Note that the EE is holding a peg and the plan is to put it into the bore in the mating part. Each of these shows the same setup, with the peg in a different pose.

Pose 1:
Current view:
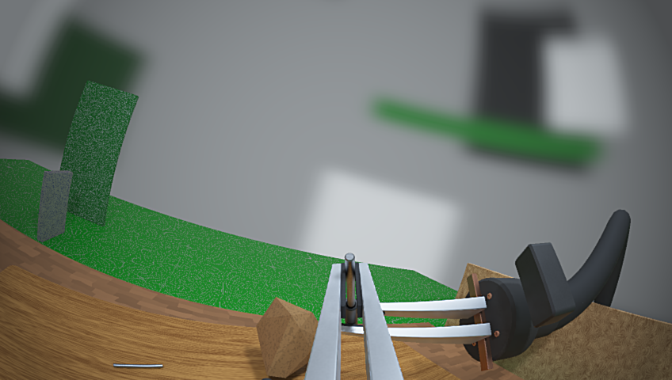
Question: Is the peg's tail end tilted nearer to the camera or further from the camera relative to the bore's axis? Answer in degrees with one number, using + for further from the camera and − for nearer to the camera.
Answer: 0.0
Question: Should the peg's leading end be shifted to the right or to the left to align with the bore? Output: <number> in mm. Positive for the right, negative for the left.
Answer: 0
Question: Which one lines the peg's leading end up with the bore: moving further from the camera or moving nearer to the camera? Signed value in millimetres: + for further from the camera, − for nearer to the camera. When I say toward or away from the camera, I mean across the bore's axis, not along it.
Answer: 0
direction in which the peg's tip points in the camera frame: [0.05, 0.74, 0.67]

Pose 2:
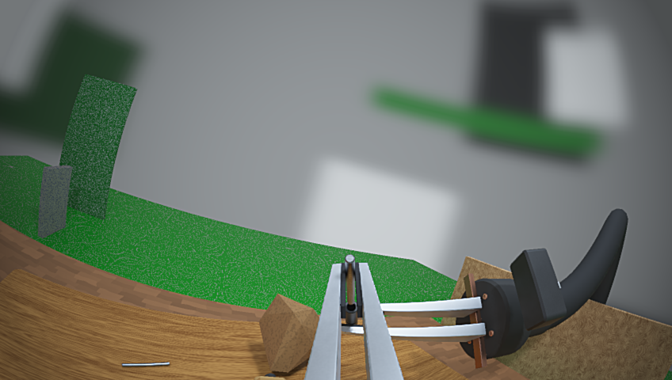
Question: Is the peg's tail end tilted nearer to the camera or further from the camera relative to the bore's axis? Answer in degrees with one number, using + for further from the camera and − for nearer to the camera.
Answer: 0.0
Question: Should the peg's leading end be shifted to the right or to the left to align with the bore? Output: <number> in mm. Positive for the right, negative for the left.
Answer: 0
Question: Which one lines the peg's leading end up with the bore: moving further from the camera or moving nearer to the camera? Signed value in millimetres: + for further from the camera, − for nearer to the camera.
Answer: -1
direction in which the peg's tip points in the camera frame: [0.04, 0.71, 0.70]

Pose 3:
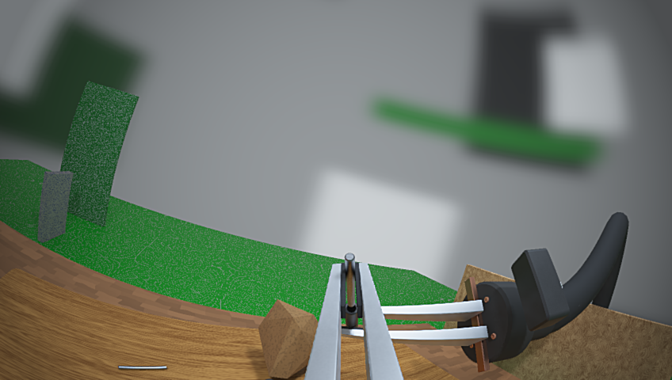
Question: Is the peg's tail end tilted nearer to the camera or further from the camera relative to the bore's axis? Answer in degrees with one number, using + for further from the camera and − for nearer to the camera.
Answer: 0.0
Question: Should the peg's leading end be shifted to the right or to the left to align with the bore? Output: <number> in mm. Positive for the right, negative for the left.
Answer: 0
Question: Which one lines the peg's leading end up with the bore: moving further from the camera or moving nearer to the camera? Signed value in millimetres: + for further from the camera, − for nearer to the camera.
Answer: 0
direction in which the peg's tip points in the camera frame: [0.05, 0.74, 0.67]

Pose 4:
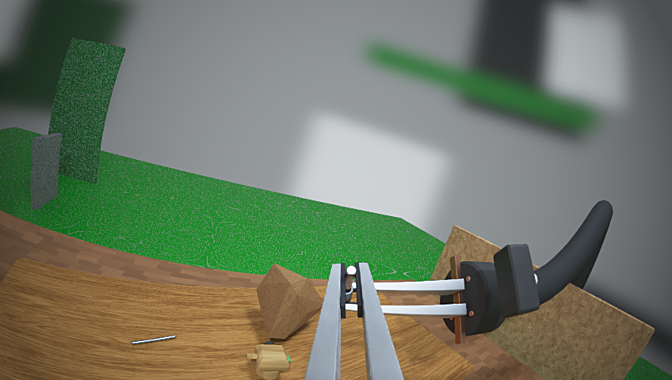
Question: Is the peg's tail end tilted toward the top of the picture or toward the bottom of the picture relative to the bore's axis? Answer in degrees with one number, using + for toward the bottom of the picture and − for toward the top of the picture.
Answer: 6.3
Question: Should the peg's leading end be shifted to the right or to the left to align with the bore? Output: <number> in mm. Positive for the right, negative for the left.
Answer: 0
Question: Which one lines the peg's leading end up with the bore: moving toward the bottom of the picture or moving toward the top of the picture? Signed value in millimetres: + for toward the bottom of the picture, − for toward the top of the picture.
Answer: -3
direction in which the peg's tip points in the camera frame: [0.00, 0.49, 0.87]

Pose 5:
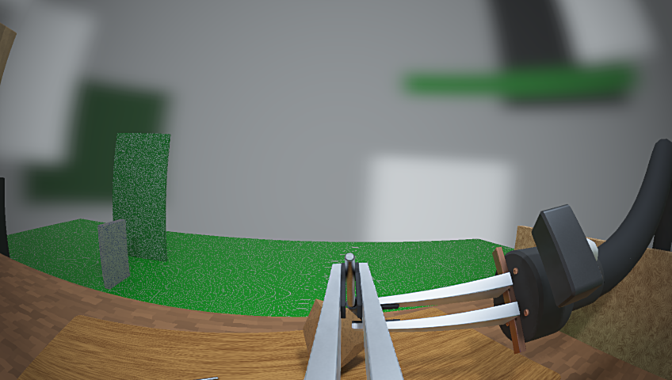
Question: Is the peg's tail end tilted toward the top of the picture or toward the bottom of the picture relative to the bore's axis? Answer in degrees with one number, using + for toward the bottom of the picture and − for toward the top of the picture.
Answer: -2.4
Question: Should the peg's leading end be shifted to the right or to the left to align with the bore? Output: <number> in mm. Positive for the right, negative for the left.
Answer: 0
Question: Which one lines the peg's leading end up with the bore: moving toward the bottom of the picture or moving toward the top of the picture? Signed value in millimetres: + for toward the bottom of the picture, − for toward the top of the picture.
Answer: -2
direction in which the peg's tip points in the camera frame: [0.05, 0.74, 0.67]

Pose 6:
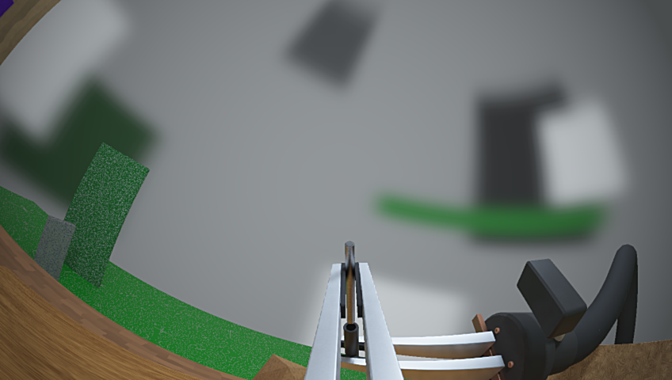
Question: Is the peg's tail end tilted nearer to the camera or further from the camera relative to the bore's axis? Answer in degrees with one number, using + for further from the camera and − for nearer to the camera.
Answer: 0.1
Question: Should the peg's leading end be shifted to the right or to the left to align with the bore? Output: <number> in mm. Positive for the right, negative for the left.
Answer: 0
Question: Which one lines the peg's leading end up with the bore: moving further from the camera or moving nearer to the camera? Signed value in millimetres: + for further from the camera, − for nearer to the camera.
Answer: 1
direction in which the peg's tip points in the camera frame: [0.03, 0.94, 0.35]

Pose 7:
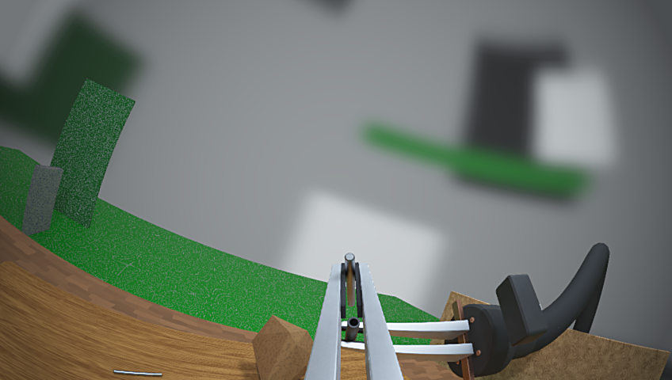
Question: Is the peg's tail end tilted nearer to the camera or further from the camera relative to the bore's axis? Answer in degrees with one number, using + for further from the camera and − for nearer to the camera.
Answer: -5.8
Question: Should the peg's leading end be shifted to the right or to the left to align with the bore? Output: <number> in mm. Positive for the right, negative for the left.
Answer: 4
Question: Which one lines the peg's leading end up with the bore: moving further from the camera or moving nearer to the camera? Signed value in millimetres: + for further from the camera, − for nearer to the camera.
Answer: 1
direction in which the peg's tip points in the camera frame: [0.05, 0.74, 0.67]
